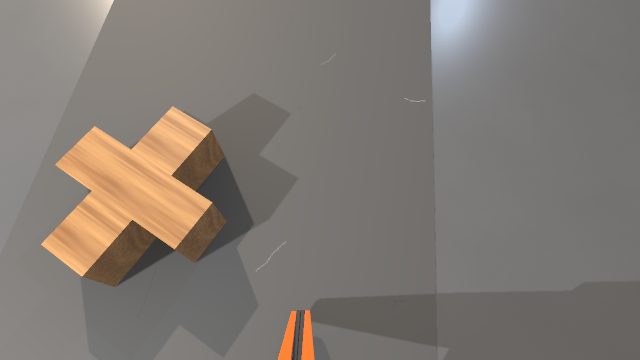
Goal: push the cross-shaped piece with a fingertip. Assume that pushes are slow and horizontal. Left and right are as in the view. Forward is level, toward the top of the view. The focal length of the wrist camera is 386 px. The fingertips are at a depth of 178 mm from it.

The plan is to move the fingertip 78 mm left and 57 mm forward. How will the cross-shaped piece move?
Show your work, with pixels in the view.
The push goes from [301, 316] to [155, 201].
In the view, it goes mostly left.
The center of mass is at [144, 194]. Projected to the push's height, it's at [151, 200].
The push's line passes through the center of mass.
Pushing left, through the center of mass, slides it with almost no turn.
Answer: It slides along with almost no turn.
